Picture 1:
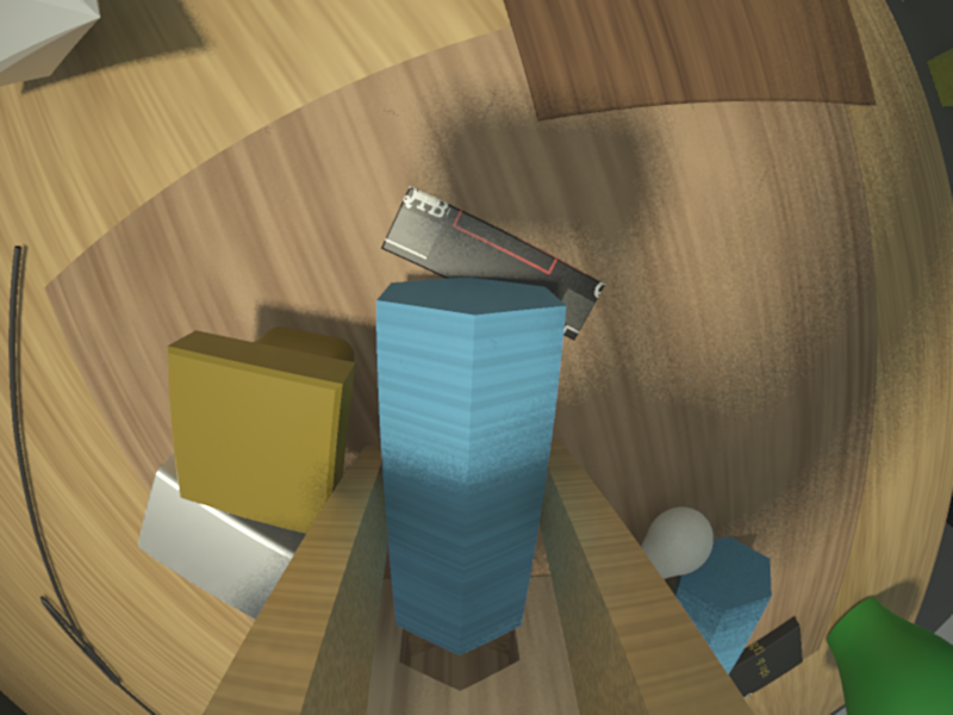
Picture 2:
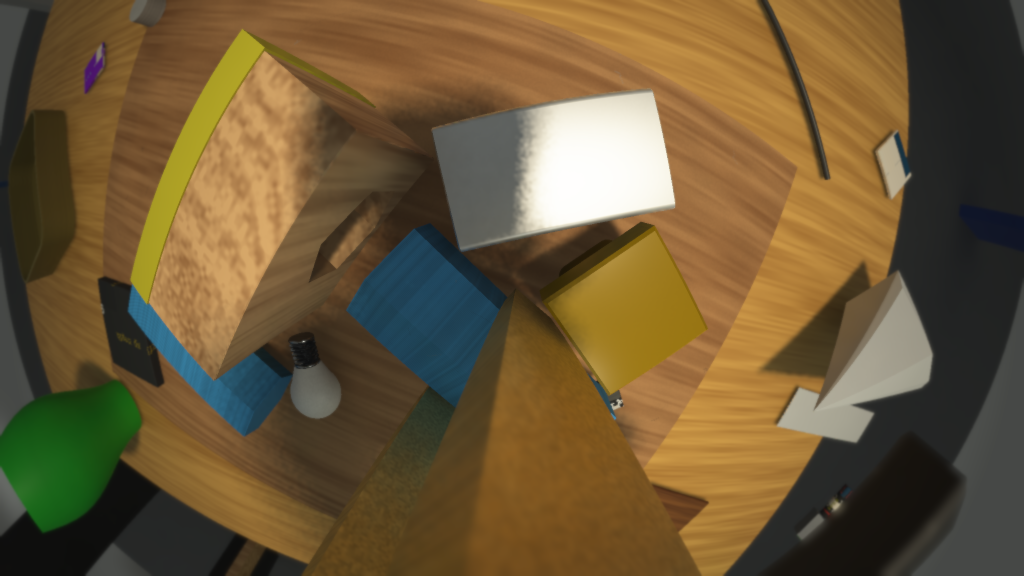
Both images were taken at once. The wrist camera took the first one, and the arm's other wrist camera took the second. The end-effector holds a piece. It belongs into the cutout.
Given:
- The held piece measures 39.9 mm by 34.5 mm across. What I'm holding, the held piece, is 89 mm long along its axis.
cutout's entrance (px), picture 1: [459, 636]
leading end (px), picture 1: [458, 600]
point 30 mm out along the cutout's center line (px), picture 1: [457, 572]
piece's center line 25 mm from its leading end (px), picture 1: [460, 539]
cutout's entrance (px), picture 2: [351, 234]
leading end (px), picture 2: [388, 264]
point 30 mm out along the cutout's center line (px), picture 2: [420, 296]
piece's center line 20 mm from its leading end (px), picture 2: [433, 307]
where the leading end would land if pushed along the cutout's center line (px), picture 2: [354, 234]
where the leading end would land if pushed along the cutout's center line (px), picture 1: [459, 630]
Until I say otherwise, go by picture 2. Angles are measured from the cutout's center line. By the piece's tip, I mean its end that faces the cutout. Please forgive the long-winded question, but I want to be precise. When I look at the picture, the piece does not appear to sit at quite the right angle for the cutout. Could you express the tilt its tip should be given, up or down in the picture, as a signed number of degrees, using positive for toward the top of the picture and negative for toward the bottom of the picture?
-2°
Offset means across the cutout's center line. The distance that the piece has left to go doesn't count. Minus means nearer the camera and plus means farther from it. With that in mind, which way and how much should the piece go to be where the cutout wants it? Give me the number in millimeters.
-2.2 mm
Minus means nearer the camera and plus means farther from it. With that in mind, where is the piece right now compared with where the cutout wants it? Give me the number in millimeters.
+2.2 mm
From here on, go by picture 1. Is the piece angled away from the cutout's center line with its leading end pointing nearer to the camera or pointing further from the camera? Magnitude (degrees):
0°
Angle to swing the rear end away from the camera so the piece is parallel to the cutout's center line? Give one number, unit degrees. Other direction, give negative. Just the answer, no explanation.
0
